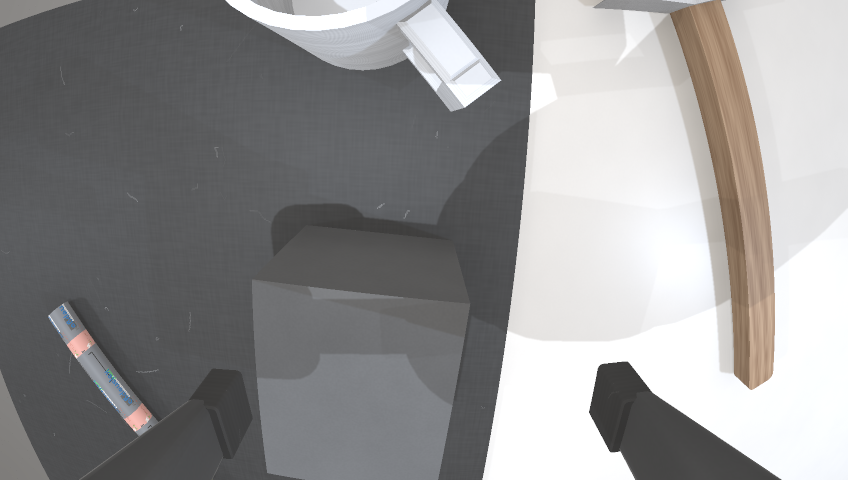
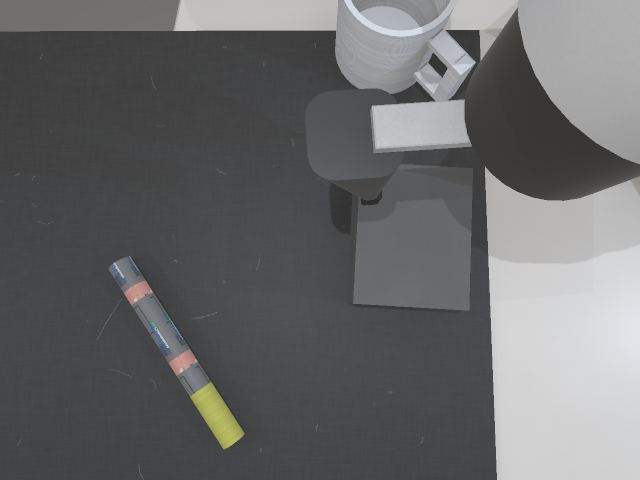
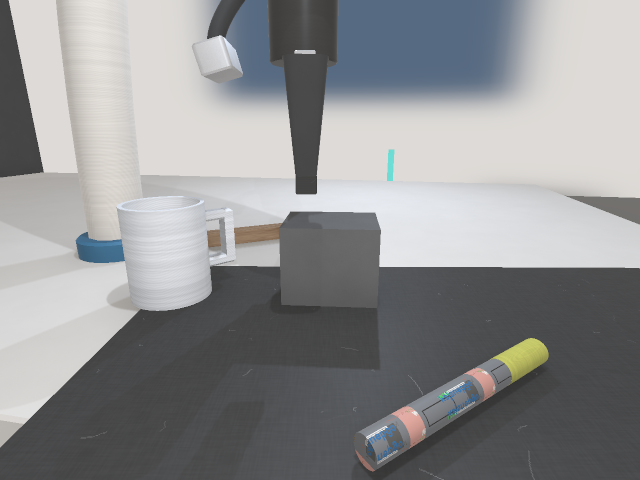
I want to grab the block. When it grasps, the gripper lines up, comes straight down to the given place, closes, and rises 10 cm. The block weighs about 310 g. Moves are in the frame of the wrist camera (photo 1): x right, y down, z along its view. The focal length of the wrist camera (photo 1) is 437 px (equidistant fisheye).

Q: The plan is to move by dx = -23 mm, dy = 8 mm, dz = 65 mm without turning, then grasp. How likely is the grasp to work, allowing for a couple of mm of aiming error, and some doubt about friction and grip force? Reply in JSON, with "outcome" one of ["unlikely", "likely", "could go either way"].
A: {"outcome": "likely"}
